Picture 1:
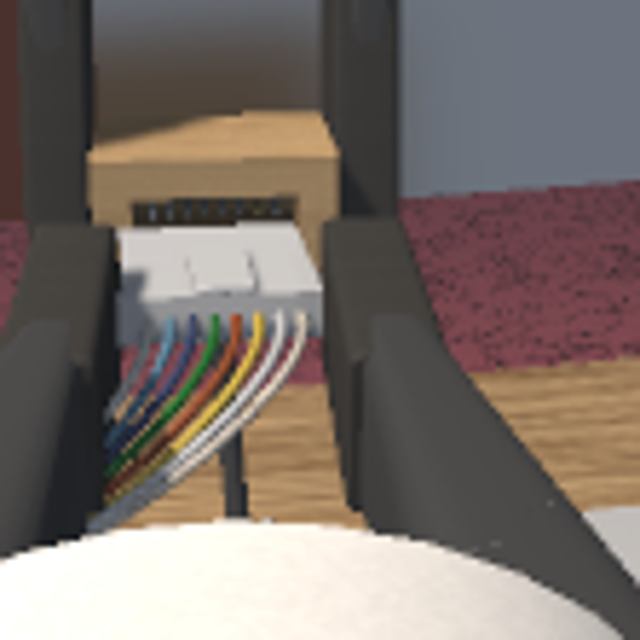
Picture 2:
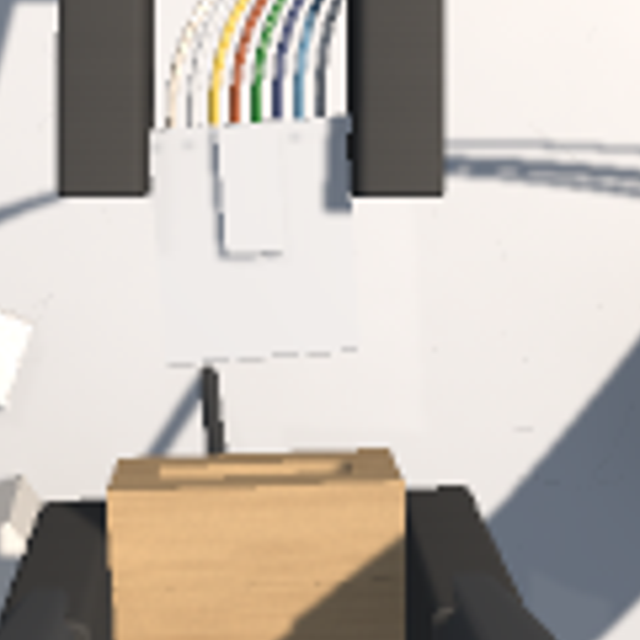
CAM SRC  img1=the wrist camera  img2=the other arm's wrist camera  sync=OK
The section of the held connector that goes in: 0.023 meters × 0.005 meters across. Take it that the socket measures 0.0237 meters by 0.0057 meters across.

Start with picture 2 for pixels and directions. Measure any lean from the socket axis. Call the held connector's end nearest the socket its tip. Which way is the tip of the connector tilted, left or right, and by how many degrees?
Right, 2 degrees
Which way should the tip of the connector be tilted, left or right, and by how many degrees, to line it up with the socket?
Left, 2 degrees
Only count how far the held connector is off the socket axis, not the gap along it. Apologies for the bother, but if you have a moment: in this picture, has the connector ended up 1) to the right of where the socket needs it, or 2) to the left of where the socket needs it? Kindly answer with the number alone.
1
